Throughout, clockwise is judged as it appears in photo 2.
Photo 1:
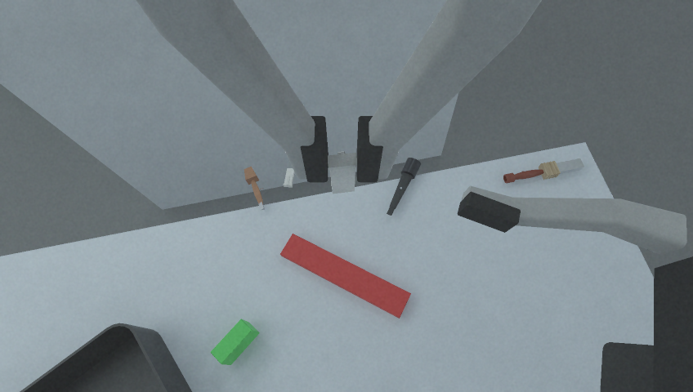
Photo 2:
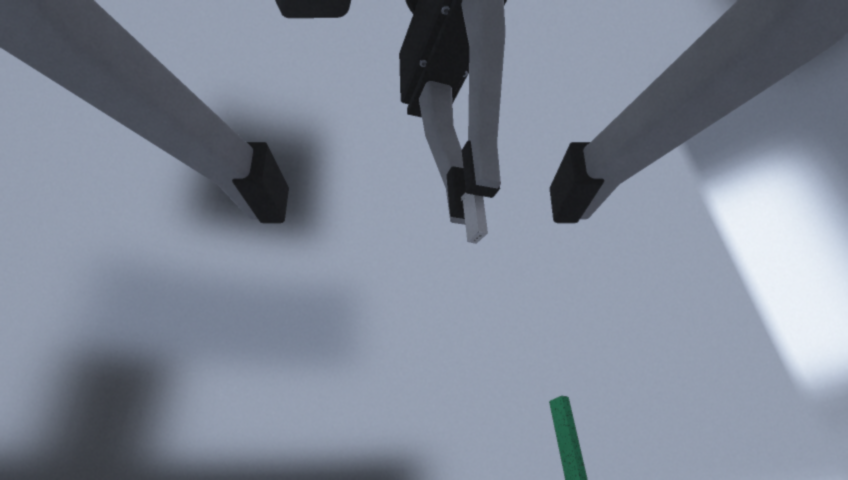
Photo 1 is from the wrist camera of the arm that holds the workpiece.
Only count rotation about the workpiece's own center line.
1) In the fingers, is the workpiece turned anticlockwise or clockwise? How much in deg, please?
Clockwise, 7°
